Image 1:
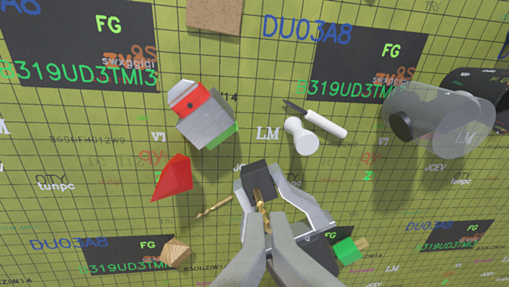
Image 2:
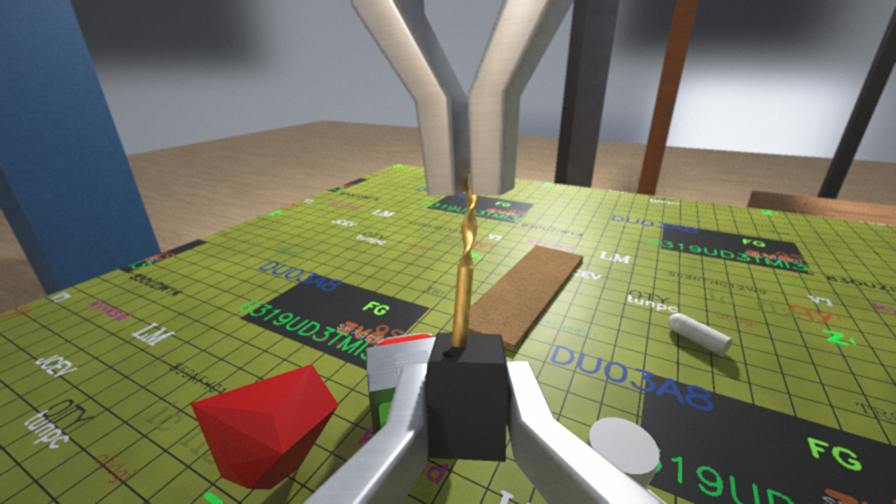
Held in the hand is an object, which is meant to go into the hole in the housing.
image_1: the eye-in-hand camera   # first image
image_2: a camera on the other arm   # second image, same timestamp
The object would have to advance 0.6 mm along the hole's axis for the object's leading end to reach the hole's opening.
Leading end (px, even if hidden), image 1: (256,190)
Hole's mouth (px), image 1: (256,197)
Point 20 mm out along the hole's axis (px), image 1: (257,208)
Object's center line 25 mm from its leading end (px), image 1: (260,204)
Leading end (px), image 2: (458,345)
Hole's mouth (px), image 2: (451,354)
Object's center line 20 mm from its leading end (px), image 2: (464,283)
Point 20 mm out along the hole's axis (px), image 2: (451,288)
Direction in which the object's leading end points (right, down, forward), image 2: [-0.08, 0.98, 0.17]
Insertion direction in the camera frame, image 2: [-0.01, 0.99, 0.12]
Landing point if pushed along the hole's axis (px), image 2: (458,347)
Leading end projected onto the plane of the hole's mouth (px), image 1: (256,190)
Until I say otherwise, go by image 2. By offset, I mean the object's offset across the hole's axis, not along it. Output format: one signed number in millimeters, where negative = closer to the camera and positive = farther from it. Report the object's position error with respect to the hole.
5.5
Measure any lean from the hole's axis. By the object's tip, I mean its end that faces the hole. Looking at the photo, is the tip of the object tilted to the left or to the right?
To the left.
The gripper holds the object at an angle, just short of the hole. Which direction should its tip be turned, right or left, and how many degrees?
Right, 4.3 degrees
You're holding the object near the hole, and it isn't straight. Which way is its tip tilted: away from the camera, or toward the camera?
away
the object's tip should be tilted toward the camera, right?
yes
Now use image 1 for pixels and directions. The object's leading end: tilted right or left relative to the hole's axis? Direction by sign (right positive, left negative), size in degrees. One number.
-5.0
